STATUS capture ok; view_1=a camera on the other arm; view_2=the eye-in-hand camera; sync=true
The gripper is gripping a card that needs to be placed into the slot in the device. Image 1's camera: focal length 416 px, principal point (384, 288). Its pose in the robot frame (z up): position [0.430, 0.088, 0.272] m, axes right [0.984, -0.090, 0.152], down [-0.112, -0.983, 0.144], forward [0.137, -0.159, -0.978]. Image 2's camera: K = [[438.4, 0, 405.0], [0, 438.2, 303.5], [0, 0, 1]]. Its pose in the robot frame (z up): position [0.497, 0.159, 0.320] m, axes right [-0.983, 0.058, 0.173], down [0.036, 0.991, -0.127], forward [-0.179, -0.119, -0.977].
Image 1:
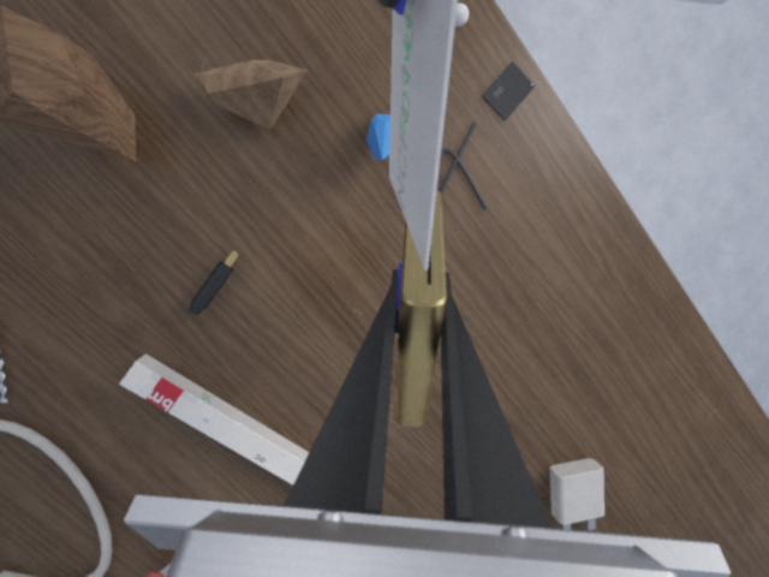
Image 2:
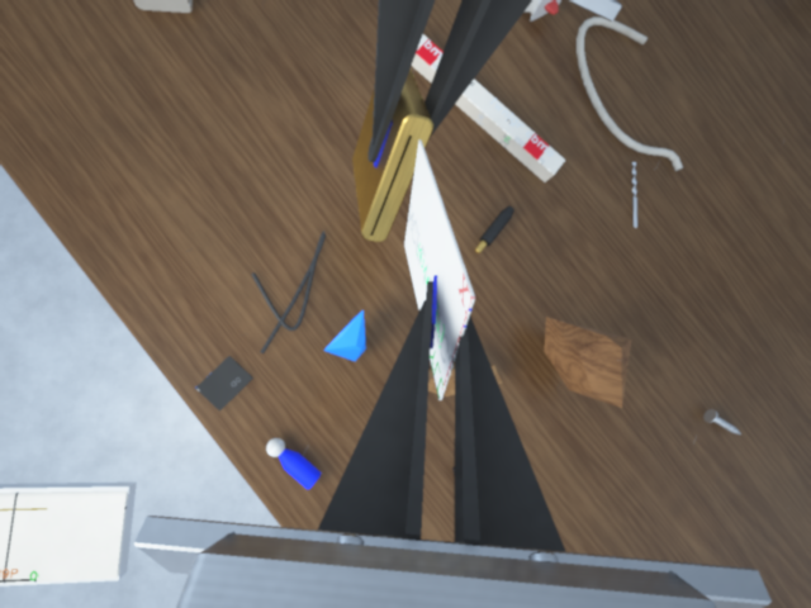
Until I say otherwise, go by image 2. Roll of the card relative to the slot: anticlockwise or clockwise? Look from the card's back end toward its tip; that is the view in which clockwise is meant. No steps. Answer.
anticlockwise
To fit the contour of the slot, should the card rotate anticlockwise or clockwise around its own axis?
clockwise
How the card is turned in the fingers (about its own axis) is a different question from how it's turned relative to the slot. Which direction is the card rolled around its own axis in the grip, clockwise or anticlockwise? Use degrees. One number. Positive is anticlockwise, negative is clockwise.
-6
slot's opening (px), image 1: (428, 231)
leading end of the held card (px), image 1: (405, 216)
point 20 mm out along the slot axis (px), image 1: (434, 179)
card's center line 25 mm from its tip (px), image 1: (409, 143)
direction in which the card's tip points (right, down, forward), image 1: [-0.01, 0.73, 0.69]
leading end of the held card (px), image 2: (412, 197)
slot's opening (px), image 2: (389, 190)
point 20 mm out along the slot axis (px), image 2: (395, 217)
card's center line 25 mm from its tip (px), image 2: (421, 233)
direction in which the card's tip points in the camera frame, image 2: [-0.15, -0.74, 0.65]
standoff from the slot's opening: 8 mm
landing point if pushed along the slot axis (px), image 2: (409, 187)
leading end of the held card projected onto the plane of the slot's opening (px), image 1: (404, 236)
